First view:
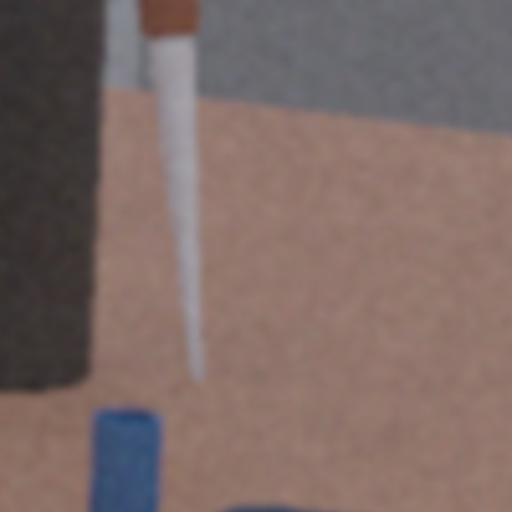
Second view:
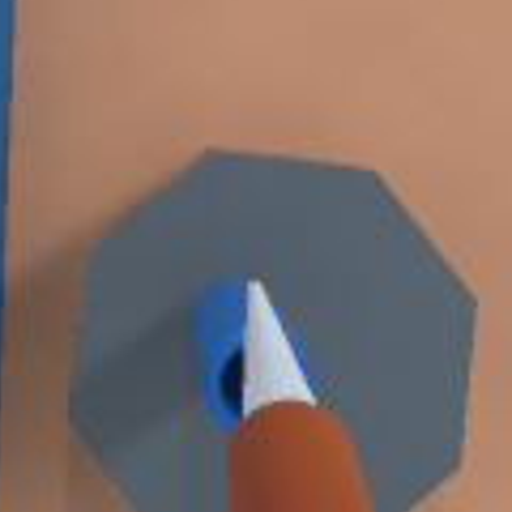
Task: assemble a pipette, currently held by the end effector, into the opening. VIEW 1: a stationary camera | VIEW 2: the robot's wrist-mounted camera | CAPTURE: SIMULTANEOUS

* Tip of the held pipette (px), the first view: (197, 379)
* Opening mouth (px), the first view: (127, 414)
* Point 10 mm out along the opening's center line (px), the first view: (131, 347)
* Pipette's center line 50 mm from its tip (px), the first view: (169, 32)
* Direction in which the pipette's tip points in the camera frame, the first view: [0.10, 0.99, 0.11]
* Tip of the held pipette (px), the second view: (254, 287)
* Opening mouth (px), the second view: (259, 384)
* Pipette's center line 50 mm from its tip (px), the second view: (289, 461)
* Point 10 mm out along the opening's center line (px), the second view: (265, 401)
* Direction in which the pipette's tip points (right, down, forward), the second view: [0.00, 0.01, 1.00]
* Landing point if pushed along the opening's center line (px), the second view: (251, 281)
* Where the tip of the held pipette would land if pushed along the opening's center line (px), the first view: (195, 422)
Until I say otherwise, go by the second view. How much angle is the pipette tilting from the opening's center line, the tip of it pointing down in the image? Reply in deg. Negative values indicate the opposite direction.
-7.6
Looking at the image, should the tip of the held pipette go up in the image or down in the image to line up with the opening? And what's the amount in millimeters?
Down, 9.7 mm
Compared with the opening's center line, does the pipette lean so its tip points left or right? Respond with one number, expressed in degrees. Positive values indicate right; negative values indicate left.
0.5
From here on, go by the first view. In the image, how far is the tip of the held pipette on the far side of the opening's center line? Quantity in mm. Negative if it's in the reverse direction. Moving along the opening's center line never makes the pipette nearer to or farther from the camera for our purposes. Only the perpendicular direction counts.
-1.8
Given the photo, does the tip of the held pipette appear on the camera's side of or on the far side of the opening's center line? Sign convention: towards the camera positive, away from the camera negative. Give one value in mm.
1.8
